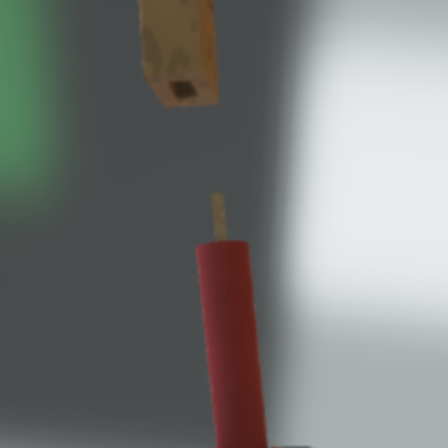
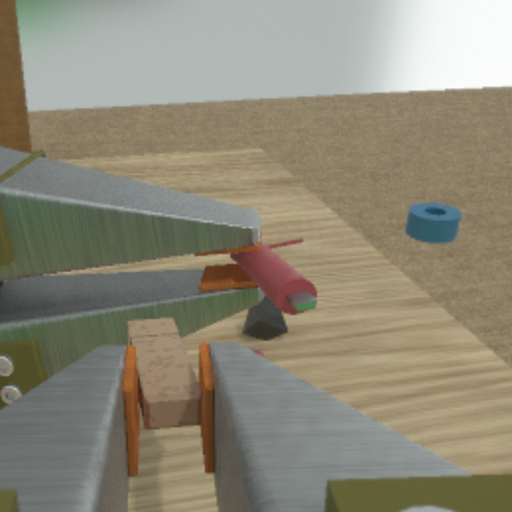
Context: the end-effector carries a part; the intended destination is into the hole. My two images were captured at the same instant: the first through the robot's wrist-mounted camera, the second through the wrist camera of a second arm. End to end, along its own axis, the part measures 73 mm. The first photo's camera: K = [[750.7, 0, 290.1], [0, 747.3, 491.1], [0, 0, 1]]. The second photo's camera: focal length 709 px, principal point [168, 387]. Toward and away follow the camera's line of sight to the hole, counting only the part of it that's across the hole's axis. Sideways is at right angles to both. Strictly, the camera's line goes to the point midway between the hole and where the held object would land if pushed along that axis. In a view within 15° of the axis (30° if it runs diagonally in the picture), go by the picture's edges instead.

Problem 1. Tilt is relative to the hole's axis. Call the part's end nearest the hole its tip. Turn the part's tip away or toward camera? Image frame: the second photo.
away
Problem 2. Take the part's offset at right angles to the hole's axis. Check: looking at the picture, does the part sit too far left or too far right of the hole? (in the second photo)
Too far right
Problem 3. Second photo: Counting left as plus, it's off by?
-26.0 mm
